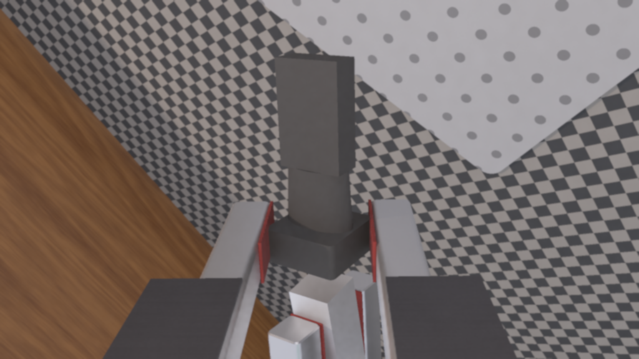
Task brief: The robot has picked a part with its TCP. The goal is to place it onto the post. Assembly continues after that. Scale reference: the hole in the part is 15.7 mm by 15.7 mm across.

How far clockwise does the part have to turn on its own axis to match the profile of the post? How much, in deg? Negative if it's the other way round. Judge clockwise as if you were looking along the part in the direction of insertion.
2

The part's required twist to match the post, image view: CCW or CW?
CW

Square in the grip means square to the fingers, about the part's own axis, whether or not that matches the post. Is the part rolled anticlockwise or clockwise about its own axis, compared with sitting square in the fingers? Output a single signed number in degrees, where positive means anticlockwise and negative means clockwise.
-31

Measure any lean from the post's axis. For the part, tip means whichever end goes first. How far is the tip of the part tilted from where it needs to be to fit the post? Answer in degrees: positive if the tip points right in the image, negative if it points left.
-7°

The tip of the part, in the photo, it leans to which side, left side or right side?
left

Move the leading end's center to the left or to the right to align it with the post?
left

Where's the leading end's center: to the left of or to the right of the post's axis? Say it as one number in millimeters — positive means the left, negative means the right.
-1.6

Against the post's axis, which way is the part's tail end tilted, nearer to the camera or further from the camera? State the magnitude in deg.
further, 4 degrees
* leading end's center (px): x=320, y=254
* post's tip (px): x=321, y=284
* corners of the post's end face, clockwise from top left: x=289, y=291, x=315, y=267, x=353, y=277, x=327, y=303
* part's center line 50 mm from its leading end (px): x=315, y=98
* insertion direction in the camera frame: [0.15, 0.90, 0.42]
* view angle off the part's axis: 62 degrees
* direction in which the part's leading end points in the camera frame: [0.03, 0.94, 0.35]
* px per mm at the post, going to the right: 3.1
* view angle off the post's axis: 55 degrees
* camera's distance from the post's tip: 19.1 cm
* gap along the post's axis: 11.4 mm
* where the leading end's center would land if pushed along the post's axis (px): x=326, y=284
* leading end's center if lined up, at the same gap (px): x=315, y=255
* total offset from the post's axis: 1.6 mm
